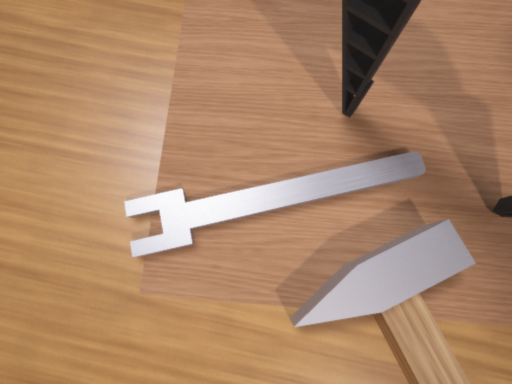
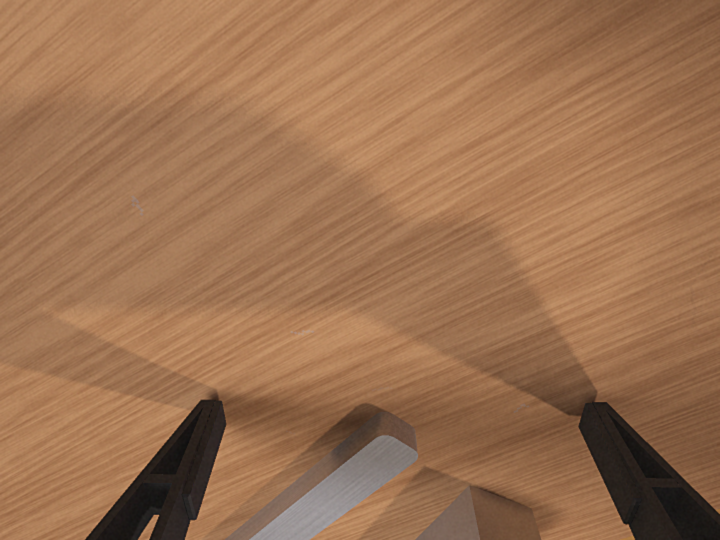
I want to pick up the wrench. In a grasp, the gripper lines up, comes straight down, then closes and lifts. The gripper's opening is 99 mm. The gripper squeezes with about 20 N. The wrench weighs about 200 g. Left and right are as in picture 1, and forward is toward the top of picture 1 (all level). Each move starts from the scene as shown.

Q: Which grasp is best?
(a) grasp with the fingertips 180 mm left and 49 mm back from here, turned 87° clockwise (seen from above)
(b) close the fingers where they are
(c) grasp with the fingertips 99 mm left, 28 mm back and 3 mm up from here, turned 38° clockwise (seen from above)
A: (c)

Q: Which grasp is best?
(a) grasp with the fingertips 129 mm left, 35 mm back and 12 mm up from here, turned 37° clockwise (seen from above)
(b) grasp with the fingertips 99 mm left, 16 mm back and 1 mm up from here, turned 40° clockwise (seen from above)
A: (b)

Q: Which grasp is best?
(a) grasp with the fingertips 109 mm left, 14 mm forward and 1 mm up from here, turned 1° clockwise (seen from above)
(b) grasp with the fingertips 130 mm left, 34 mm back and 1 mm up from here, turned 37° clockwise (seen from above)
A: (b)

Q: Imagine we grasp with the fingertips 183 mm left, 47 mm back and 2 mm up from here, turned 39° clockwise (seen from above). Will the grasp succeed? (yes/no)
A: no

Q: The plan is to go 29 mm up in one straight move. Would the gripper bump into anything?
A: No

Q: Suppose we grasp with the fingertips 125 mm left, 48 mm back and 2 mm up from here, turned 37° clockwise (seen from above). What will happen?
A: It's held firmly, and lifts cleanly.

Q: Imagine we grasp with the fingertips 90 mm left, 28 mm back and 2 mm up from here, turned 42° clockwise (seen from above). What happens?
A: A finger hits the hammer on the way in.

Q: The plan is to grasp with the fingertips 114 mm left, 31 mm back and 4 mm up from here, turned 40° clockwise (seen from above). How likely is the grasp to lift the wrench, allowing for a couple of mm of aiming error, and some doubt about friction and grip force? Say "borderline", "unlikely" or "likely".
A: borderline

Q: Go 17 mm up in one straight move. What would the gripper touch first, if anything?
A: Nothing
